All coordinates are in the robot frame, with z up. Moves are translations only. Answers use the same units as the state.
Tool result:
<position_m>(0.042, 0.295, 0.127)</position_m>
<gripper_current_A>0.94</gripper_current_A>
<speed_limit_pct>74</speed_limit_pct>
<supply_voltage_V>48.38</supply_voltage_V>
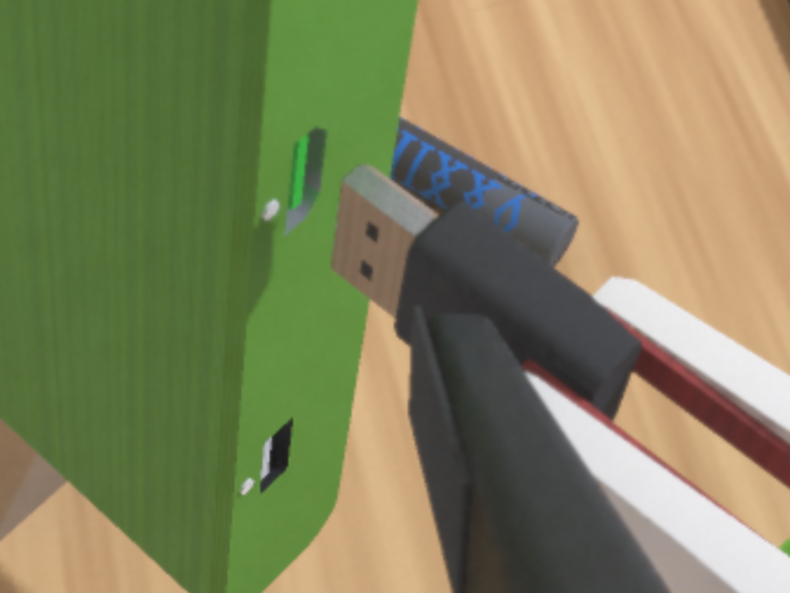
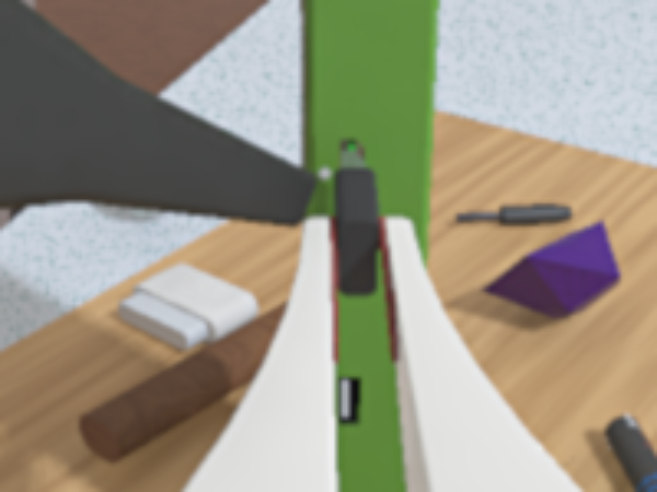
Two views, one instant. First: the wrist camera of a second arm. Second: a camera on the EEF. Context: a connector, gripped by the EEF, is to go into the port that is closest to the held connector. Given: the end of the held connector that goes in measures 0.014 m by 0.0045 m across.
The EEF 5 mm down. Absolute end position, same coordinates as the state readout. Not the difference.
(0.042, 0.295, 0.122)
